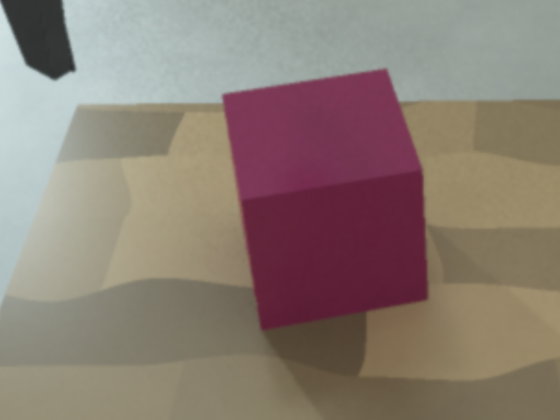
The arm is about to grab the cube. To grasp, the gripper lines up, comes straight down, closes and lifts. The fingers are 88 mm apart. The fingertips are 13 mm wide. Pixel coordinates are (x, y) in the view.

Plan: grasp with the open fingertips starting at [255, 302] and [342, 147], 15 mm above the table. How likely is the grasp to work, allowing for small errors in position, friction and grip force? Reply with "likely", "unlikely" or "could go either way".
could go either way
